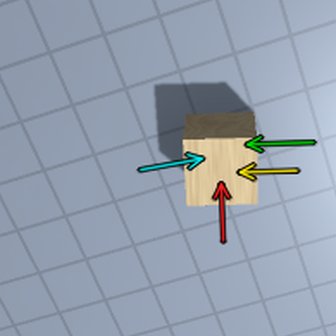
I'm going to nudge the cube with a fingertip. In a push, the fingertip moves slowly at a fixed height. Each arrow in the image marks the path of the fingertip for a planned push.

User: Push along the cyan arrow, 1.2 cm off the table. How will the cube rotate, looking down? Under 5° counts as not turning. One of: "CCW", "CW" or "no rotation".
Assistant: no rotation
